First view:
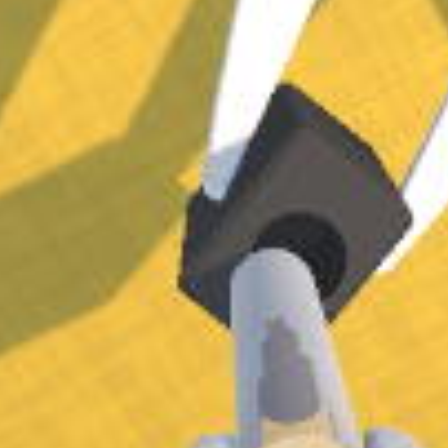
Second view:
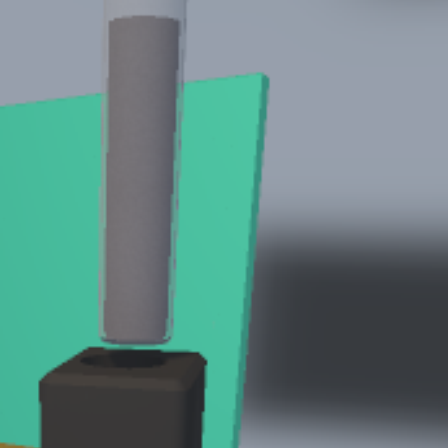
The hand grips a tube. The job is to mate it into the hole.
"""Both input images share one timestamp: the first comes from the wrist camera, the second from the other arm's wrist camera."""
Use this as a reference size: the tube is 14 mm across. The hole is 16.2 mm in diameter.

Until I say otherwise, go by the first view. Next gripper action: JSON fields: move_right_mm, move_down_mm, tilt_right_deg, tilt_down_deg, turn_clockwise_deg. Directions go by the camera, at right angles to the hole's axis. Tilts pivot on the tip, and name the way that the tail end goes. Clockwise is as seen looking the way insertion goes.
{"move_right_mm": 4.5, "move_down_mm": -4.2, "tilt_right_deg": 0, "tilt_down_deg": 1, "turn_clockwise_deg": 0}
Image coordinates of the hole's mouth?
[298, 260]
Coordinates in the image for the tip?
[272, 289]
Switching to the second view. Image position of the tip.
[135, 340]
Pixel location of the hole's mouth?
[123, 360]
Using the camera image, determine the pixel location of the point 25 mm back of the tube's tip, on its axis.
[139, 200]
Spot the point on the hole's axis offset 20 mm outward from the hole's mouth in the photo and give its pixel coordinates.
[126, 247]
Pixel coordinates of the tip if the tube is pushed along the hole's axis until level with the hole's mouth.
[134, 356]
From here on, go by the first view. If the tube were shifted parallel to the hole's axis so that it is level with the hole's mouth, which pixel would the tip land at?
[271, 284]
